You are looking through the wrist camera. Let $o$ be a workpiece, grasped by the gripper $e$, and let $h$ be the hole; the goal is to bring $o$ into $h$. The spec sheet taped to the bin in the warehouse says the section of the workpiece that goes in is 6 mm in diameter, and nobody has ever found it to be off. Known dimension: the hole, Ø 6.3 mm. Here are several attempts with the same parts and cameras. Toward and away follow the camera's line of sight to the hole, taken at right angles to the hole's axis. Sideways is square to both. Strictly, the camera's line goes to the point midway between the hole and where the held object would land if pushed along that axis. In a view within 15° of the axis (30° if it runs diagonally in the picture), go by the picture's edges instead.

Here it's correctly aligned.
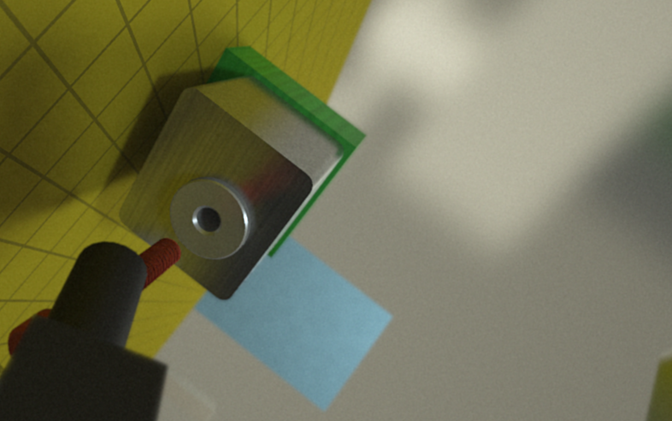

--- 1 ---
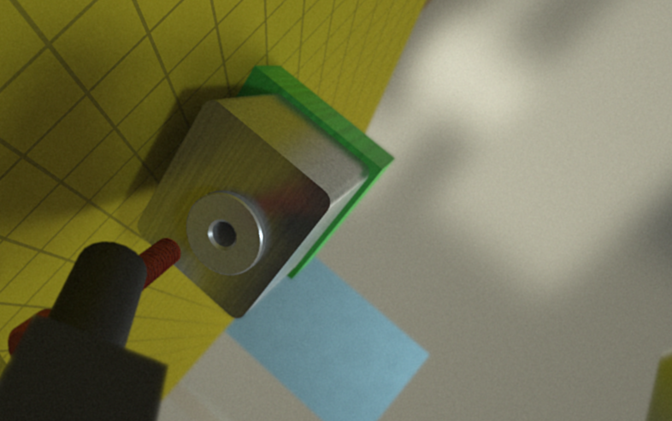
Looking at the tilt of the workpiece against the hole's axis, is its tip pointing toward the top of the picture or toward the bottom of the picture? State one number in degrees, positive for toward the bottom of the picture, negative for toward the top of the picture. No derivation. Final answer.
-6
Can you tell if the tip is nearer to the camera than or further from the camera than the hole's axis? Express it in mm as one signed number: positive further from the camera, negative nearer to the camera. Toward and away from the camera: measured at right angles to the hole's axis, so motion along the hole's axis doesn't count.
1.9
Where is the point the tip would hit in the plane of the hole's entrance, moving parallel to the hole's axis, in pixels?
(210, 227)
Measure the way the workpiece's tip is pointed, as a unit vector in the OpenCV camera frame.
[0.31, -0.35, 0.88]

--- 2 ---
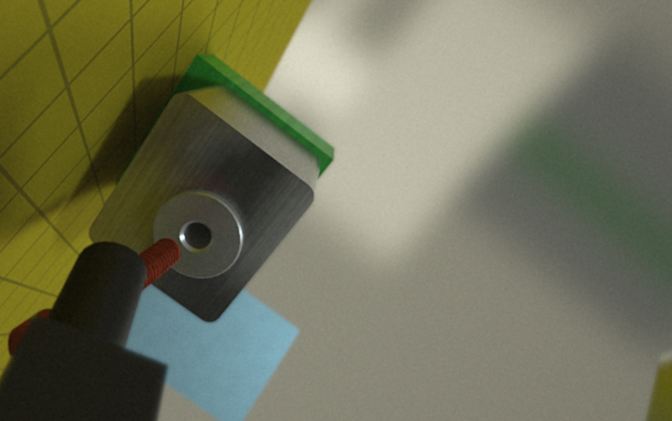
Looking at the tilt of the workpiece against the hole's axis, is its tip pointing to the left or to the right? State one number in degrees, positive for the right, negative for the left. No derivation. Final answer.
11
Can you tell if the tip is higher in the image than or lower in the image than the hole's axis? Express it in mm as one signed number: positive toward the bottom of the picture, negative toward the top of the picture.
0.3
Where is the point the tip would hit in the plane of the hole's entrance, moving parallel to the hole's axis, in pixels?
(180, 237)
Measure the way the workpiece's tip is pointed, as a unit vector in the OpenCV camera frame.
[0.31, -0.35, 0.88]

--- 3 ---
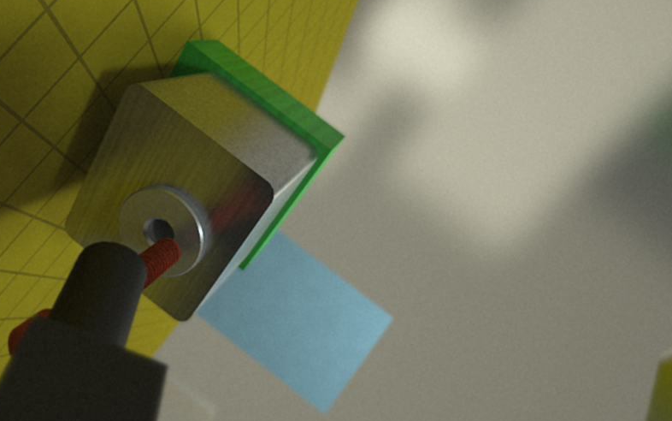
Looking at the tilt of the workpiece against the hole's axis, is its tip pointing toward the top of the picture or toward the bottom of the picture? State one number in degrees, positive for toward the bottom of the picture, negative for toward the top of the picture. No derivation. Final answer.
0
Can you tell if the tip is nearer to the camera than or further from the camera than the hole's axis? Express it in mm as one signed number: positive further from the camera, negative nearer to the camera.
-1.7
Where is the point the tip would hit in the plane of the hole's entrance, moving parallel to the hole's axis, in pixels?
(175, 245)
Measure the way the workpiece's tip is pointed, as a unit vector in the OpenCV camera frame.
[0.31, -0.35, 0.88]

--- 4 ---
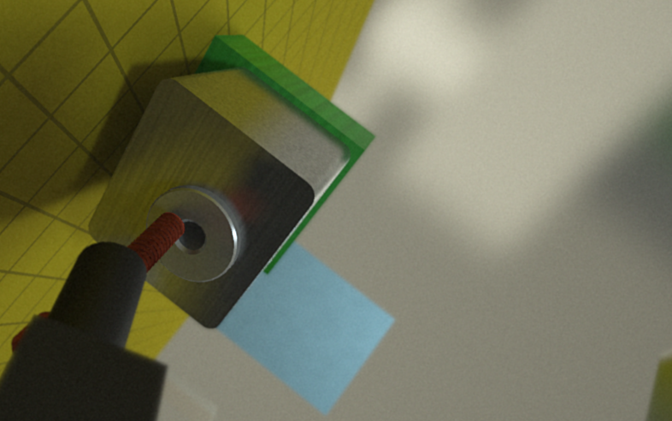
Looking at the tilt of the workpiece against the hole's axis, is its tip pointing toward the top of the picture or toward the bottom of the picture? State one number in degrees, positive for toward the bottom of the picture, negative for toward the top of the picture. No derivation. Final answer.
-7
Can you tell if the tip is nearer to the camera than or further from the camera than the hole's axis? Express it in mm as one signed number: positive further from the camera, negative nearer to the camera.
1.0
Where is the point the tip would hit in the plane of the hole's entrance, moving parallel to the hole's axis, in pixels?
(173, 223)
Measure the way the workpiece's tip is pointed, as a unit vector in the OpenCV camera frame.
[0.34, -0.51, 0.79]

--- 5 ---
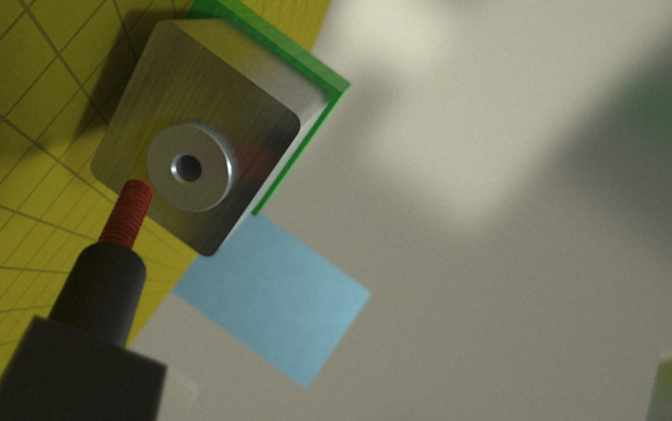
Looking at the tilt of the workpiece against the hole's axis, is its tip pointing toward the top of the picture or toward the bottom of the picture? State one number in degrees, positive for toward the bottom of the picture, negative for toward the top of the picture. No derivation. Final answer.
-24
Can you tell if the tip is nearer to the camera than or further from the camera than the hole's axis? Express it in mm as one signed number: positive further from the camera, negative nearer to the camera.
1.7
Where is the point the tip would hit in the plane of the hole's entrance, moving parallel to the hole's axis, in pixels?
(176, 165)
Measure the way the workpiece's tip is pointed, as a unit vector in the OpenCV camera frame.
[0.12, -0.73, 0.67]

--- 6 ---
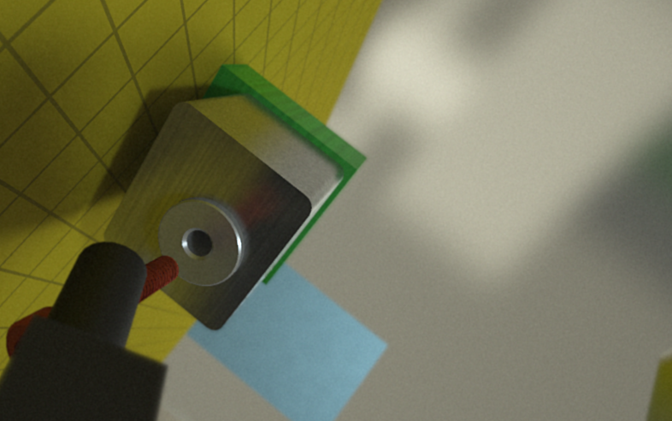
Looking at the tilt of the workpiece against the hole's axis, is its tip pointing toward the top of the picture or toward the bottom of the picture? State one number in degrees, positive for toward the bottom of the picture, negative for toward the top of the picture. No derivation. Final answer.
3
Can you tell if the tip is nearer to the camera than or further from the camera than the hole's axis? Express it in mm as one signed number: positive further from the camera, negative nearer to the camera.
3.9
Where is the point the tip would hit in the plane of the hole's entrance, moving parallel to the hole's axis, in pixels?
(186, 253)
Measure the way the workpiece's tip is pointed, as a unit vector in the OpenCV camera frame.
[0.30, -0.23, 0.92]

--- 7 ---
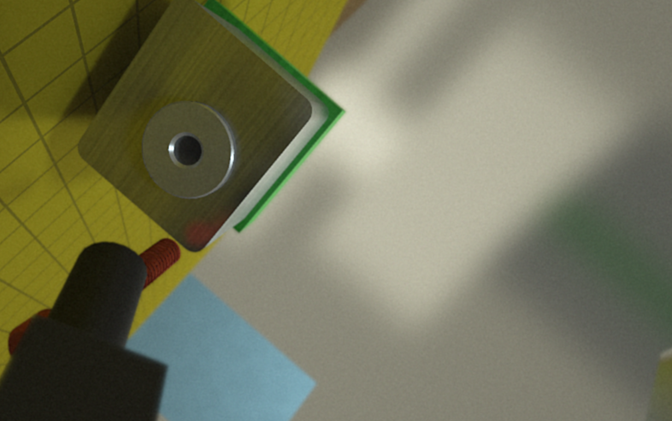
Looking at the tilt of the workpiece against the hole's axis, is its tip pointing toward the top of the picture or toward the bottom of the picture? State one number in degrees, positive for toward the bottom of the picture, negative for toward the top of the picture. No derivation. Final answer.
-5
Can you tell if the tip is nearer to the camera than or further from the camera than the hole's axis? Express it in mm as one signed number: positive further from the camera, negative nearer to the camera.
9.8
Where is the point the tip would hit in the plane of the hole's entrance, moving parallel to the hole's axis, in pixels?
(180, 243)
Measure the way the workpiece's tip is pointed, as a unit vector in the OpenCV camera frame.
[0.31, -0.35, 0.88]
